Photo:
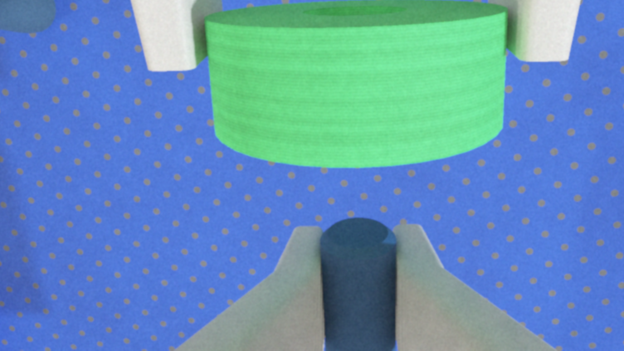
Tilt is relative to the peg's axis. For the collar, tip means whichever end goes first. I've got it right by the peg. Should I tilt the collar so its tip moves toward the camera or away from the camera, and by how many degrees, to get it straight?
Tip away from the camera, 4°
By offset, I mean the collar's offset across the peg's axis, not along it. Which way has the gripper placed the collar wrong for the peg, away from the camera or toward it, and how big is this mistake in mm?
Toward the camera, 13.6 mm.
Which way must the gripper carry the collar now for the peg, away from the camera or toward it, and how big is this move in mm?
Away from the camera, 13.6 mm.
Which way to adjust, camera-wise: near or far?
Far.
